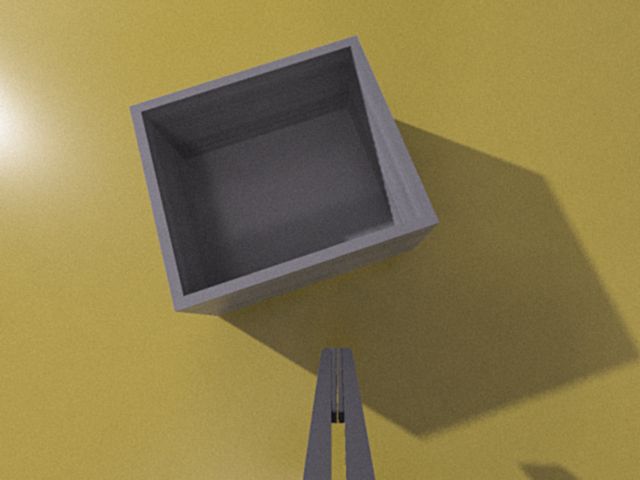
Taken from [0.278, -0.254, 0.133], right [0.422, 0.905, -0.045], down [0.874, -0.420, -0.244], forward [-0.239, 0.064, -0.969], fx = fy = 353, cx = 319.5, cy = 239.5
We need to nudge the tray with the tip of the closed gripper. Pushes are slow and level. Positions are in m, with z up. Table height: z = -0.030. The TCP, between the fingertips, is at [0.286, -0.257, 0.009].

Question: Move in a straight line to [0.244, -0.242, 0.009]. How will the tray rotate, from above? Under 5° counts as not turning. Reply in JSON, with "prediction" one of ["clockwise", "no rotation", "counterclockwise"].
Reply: {"prediction": "counterclockwise"}

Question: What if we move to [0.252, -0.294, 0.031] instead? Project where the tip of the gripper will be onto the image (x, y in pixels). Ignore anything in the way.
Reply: [172, 302]
